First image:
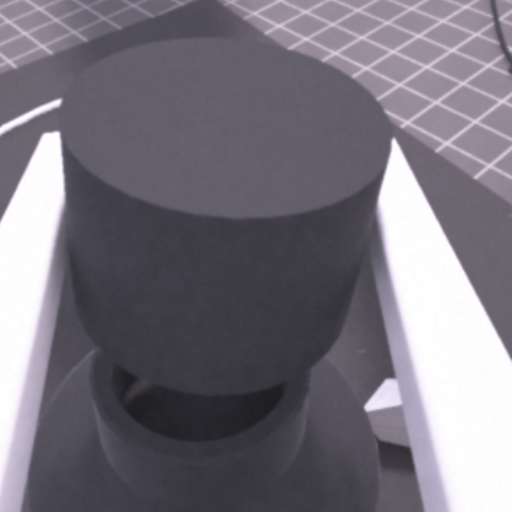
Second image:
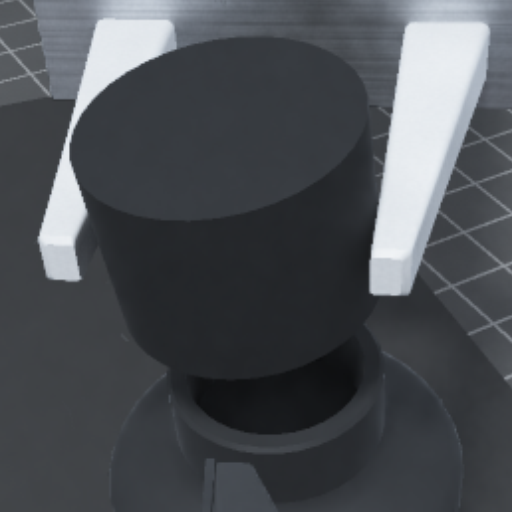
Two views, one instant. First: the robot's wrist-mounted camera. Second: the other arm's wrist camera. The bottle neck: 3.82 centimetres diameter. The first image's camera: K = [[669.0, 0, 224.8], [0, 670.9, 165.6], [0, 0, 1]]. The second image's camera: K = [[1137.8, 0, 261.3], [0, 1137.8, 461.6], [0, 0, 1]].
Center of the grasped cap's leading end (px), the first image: x=212, y=278
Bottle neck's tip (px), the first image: x=200, y=358
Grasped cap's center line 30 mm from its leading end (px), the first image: x=227, y=114
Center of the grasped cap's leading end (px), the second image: x=252, y=283
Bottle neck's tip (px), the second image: x=274, y=365
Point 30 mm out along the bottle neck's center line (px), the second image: x=261, y=232
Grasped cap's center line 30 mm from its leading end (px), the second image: x=217, y=125
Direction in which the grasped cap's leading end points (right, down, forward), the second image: [0.16, 0.62, 0.77]
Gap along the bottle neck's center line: 19.4 mm
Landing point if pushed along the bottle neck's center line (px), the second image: x=261, y=365
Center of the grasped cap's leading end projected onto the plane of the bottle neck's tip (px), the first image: x=214, y=357
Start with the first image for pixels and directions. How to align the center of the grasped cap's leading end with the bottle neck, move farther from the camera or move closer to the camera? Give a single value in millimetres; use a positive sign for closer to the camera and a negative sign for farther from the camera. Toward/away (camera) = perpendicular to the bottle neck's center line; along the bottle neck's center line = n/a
0.1
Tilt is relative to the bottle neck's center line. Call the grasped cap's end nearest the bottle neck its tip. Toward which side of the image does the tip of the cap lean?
Left
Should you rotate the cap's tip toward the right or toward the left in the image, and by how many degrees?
Toward the right, 5°
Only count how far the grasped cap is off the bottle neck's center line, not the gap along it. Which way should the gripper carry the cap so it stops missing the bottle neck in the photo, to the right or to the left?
It should carry it to the left.
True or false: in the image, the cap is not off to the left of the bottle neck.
True
